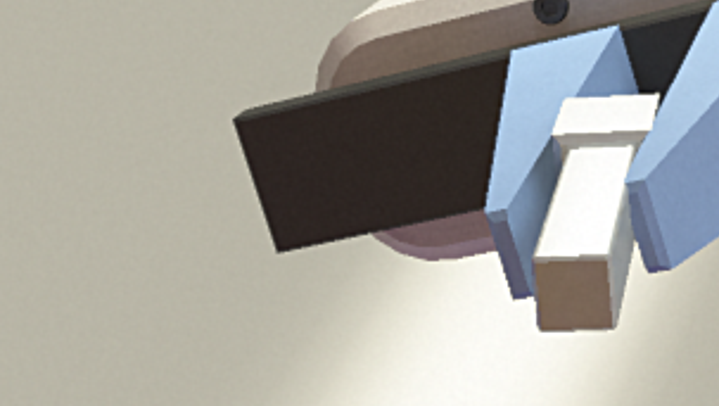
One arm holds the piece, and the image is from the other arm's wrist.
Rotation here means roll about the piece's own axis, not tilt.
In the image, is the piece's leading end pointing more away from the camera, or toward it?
toward
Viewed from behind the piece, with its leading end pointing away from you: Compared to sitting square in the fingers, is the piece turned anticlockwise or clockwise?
anticlockwise
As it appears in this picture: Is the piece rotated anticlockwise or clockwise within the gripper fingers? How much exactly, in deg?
clockwise, 12°
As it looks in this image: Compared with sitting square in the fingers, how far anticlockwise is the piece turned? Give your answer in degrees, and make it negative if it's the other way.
-12
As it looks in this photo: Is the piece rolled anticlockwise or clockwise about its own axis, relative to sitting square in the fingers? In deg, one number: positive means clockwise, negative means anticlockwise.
12
